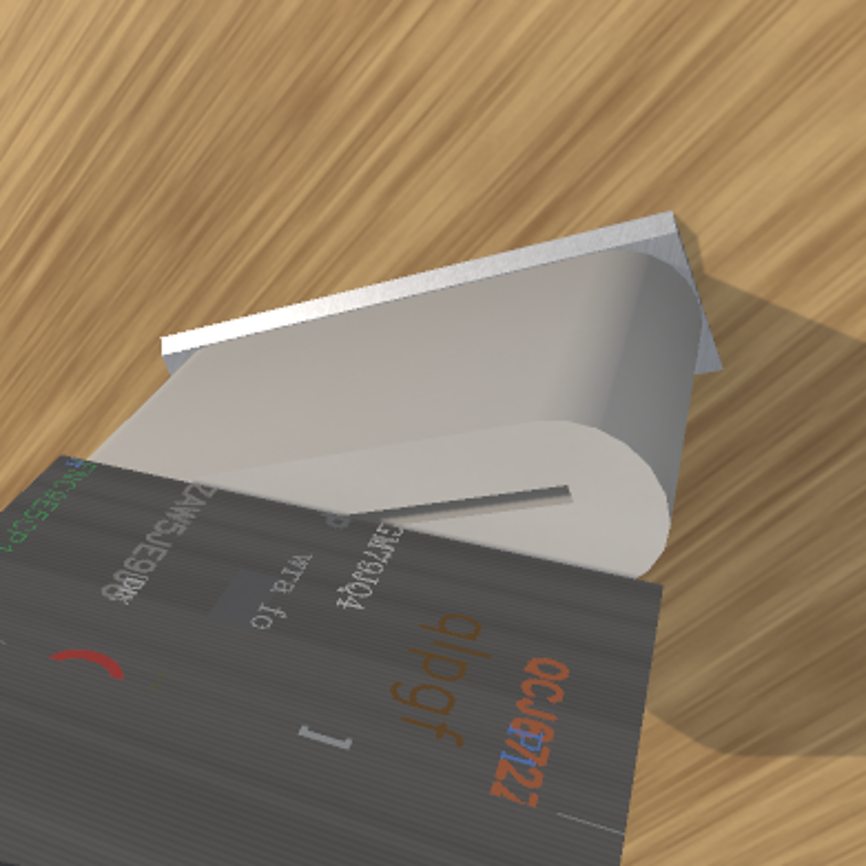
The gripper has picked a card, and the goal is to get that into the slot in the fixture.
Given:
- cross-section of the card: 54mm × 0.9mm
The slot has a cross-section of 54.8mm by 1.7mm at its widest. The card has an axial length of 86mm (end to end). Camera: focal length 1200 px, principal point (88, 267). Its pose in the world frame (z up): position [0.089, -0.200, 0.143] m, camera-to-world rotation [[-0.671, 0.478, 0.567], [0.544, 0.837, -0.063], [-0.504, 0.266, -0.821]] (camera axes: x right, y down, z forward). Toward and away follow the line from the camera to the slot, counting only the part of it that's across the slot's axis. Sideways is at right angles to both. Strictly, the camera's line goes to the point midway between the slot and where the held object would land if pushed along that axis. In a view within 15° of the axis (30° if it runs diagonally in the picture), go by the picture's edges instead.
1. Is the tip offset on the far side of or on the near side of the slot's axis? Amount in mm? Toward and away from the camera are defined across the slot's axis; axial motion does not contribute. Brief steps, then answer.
Tip at (327, 515), slot at (284, 531)
Gap along the axis ≈ 6.5 mm
Pushed straight in, it lands at (349, 479)
Its miss has a component of 78.7 px to the near side
Scale that way ≈ 8.46 px/mm
Offset = 78.7 / 8.46 = 9.3 mm
Answer: 9.3 mm to the near side
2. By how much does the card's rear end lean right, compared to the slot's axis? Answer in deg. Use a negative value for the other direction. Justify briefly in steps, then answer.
Tip at (327, 515)
30 mm back along its center line: (189, 738)
If it were straight, that would be at (189, 738)
The difference has a component of 0.0 px left
At about 15.27 px/mm, that's 0.0 / 15.27 = 0.0 mm
Its rear end leans asin(0.0 / 30) = 0° that way
Answer: 0
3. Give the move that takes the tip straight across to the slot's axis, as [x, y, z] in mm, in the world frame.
[9.4, 1.9, -0.4]
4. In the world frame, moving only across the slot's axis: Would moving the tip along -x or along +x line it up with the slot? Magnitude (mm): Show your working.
Move right ≈ -2.4 mm, along [-0.44, 0.89, -0.06]
Move to the far side ≈ 9.3 mm, along [0.90, 0.44, -0.05]
x: -2.4 × -0.44 + 9.3 × 0.9 = 9.4 mm
Answer: 9.4 mm +x
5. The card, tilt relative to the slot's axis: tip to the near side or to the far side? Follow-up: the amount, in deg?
0°
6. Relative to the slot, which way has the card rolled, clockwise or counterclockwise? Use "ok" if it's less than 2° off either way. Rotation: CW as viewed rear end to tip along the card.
Clockwise
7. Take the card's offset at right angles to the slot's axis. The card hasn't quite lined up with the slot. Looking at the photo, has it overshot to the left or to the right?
It has overshot to the right.
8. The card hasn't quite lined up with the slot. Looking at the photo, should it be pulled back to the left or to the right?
It should be pulled back to the left.
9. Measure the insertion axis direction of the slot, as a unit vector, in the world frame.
[-0.02, -0.08, -1.00]
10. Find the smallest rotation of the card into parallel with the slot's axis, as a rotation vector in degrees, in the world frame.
[0, 0, 0]
